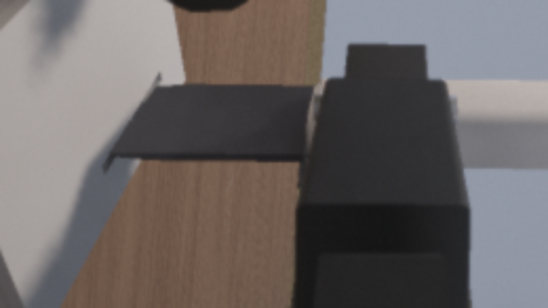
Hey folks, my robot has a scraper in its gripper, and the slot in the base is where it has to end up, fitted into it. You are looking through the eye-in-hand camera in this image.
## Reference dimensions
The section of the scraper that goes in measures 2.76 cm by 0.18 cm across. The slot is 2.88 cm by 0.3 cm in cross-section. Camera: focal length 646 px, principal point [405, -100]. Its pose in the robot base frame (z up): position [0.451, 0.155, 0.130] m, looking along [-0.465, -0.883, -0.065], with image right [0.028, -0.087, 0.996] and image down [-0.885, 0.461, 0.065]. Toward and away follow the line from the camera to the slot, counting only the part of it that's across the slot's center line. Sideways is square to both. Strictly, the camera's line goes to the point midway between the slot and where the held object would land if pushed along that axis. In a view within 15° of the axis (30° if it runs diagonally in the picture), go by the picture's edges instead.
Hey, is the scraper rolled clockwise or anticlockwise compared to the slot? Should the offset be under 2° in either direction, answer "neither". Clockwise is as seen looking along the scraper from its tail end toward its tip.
clockwise
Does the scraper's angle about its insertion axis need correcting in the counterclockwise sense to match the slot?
Yes.
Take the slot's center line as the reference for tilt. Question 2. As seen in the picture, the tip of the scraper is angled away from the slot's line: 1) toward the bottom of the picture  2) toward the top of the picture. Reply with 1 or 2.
1
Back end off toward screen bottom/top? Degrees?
Toward screen top, 4.2°
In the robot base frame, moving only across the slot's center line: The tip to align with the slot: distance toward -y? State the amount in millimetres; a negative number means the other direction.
3.5
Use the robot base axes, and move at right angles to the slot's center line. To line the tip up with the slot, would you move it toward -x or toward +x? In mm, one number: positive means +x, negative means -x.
-4.1
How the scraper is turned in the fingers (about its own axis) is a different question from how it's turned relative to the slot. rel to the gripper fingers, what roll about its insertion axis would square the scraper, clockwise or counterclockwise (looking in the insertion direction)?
counterclockwise
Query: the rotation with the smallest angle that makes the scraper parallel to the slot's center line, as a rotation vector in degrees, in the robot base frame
[-6, 0, 0]
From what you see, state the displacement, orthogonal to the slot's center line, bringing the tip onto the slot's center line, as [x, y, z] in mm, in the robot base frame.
[-4.1, -3.5, 0.0]
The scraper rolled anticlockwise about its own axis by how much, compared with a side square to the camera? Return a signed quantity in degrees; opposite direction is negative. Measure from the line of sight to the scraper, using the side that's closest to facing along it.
31.8
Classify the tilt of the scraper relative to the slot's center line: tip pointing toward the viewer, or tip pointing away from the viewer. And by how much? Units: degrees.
toward, 3.9°
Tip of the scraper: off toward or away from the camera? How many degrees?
Toward, 3.9°
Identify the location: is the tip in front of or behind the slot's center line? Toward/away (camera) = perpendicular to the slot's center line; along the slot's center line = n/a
in front
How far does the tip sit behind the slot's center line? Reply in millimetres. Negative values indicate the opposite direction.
-5.4
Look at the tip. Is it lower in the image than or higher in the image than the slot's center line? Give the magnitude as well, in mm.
higher, 0.2 mm
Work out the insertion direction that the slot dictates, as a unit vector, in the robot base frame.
[0.00, 0.00, -1.00]
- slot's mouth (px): [134, 118]
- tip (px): [134, 118]
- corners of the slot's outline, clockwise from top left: [160, 70], [162, 79], [104, 175], [102, 166]
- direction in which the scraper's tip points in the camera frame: [-1.00, -0.02, -0.02]
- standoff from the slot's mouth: 2.3 mm
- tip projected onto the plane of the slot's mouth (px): [124, 117]
